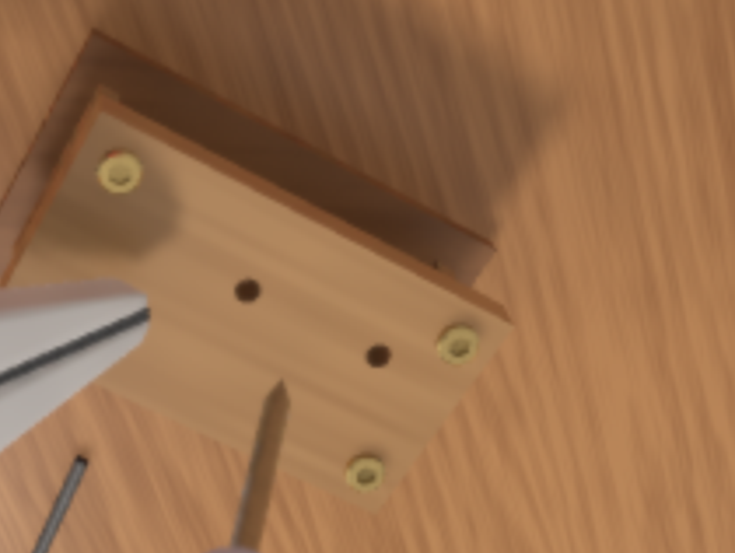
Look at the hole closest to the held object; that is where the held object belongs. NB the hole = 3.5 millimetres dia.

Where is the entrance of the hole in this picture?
(247, 290)
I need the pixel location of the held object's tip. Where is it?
(281, 381)
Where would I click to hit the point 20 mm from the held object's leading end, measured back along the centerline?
(257, 489)
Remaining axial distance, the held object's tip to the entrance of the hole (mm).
37 mm
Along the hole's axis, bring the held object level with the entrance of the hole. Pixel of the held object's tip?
(250, 245)
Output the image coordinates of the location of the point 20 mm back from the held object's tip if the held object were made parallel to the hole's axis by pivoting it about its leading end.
(304, 477)
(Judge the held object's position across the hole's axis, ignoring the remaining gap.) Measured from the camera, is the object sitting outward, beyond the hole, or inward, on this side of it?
Inward
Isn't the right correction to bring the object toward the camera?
No
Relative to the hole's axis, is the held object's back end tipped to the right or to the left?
Left
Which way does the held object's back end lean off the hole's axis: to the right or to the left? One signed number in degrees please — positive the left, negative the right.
14
